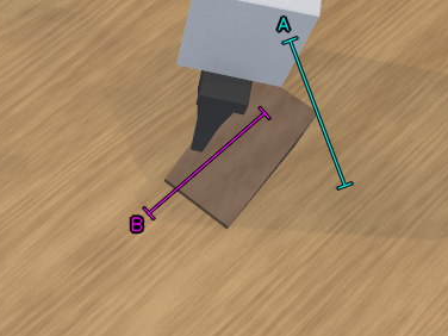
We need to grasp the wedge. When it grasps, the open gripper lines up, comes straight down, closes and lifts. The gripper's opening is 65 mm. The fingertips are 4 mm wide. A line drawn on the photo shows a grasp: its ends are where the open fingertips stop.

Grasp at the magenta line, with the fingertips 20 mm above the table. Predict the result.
A finger hits the wedge on the way in.
